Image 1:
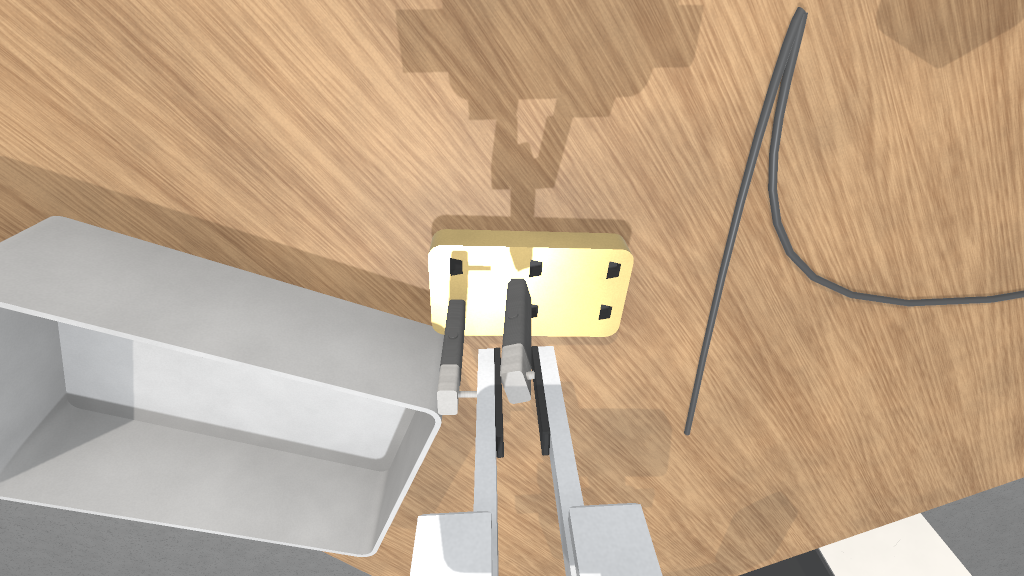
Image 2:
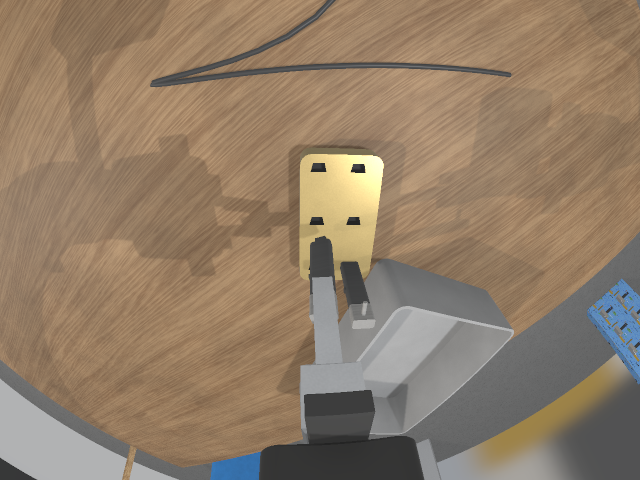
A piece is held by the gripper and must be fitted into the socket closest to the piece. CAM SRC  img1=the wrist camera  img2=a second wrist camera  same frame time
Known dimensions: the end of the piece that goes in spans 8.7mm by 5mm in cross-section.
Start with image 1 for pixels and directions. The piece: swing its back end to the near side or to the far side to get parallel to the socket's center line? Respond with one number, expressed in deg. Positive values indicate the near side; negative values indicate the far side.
-4
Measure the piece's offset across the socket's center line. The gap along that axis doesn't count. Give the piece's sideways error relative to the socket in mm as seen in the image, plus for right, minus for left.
-8 mm
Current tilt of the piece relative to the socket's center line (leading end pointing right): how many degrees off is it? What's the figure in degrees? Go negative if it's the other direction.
4
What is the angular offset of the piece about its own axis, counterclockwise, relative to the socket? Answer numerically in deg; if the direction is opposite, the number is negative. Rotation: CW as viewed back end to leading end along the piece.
19
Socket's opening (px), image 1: (535, 268)
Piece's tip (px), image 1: (519, 285)
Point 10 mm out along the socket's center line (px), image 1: (537, 281)
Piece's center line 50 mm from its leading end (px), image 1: (516, 365)
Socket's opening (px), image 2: (316, 221)
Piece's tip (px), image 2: (321, 240)
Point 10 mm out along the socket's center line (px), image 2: (317, 228)
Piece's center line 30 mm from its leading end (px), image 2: (322, 273)
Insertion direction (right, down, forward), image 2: [-0.07, -0.51, 0.85]
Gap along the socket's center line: 10 mm
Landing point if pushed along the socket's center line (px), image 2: (319, 231)
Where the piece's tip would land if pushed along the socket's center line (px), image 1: (518, 272)
